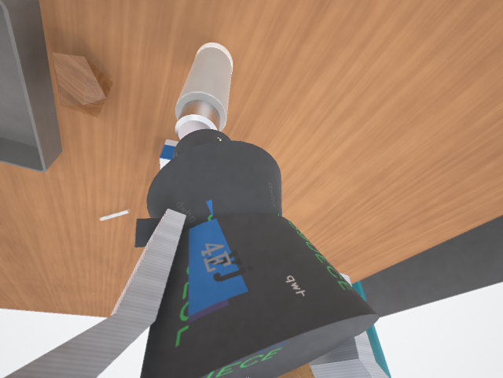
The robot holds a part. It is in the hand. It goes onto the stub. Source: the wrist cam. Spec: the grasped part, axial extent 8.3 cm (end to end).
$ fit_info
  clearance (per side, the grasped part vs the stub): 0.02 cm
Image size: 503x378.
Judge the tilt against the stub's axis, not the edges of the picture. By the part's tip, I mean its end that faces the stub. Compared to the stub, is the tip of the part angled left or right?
Left.
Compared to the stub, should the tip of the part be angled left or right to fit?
Right.
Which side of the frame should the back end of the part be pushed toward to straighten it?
Left
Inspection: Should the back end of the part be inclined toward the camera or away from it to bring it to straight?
The back end should be inclined 9.8° away from the camera.
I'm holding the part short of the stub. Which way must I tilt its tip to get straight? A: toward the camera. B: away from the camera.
A
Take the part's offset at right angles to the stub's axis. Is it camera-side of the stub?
Yes.
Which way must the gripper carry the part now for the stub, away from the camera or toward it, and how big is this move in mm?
Away from the camera, 4.6 mm.
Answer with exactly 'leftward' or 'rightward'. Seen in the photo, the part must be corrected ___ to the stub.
leftward
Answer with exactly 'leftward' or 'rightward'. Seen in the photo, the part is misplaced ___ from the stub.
rightward
